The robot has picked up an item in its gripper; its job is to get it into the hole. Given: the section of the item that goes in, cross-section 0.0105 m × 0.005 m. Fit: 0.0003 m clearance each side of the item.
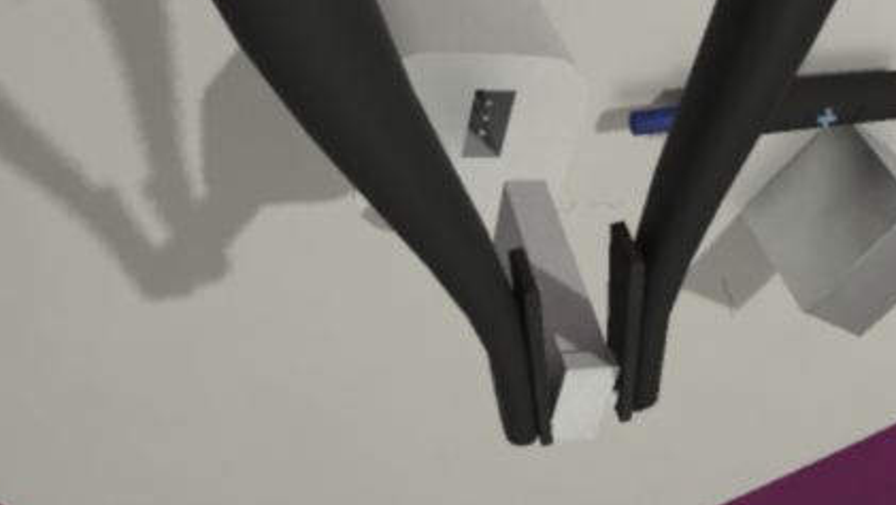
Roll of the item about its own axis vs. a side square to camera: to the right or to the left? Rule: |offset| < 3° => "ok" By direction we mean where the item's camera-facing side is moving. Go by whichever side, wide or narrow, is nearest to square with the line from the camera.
right
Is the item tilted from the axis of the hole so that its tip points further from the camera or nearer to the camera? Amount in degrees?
further, 1°
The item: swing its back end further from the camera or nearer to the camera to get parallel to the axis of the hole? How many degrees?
further, 1°
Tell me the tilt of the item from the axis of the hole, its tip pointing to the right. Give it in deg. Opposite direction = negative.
2
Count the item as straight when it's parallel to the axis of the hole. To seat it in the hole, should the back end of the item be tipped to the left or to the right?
right
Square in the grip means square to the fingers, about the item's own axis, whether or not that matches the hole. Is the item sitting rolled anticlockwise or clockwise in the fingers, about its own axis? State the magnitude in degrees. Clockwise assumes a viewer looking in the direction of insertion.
clockwise, 15°
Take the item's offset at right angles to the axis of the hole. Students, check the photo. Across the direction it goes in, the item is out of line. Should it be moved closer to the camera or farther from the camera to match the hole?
Closer
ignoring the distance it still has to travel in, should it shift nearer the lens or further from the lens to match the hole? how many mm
nearer the lens, 1.2 mm
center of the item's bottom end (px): [517, 212]
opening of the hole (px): [488, 124]
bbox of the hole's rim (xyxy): [460, 89, 516, 157]
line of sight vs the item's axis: 43°
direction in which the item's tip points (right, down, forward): [-0.28, -0.76, 0.58]
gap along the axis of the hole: 1.65 cm
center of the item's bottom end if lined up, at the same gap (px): [519, 203]
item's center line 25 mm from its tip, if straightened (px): [580, 370]
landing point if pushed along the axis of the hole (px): [486, 133]
